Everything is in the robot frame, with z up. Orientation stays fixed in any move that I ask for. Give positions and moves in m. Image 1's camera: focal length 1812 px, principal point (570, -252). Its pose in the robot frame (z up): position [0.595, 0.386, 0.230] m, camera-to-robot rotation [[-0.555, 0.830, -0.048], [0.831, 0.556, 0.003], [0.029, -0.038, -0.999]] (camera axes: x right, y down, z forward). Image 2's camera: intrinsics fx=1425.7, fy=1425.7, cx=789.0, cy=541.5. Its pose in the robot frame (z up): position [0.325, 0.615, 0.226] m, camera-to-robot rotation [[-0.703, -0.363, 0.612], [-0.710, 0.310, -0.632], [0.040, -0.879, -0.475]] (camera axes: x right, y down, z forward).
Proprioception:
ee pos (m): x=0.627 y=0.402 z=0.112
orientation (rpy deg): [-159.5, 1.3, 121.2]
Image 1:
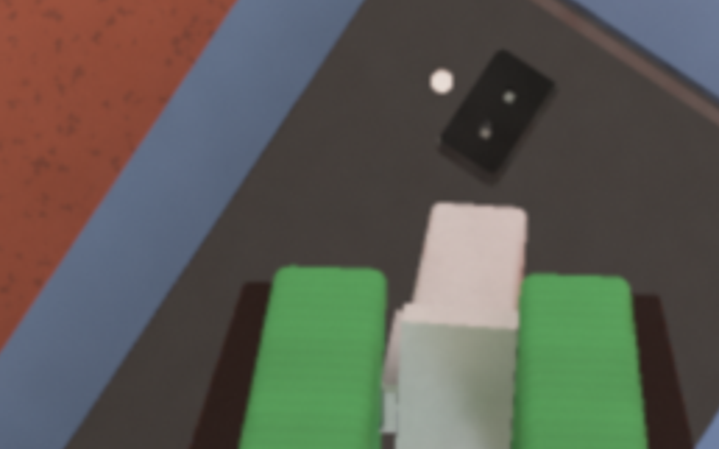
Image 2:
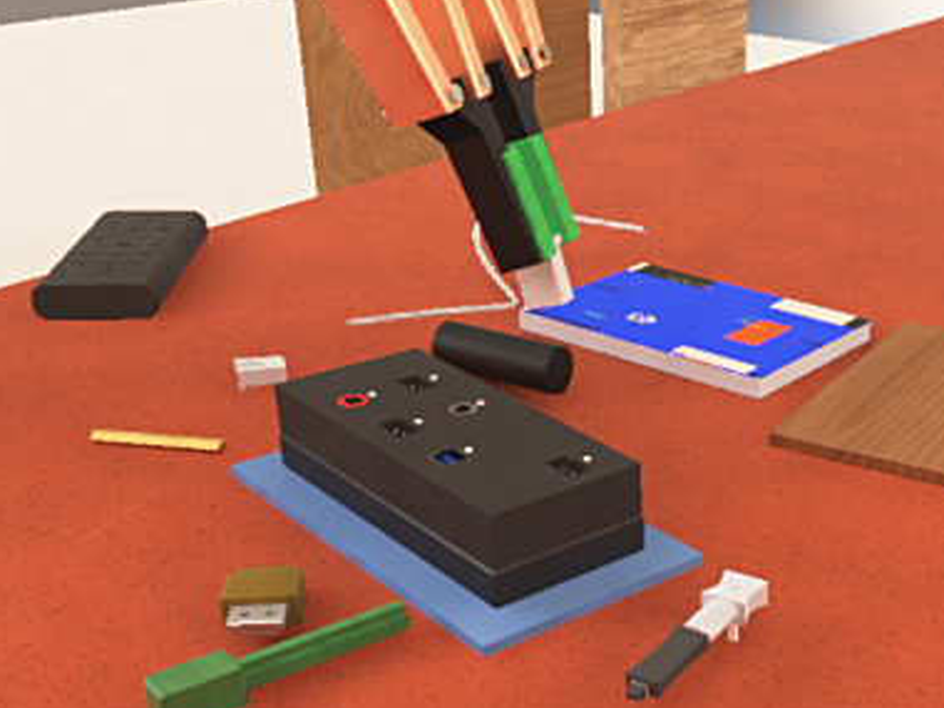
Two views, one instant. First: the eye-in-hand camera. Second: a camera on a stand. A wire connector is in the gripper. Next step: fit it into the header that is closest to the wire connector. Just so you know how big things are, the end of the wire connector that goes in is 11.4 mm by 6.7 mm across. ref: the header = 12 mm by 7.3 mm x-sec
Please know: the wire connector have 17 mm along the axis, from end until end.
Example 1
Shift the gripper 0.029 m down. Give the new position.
x=0.627 y=0.402 z=0.083
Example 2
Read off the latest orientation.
[-159.5, 1.3, 121.2]
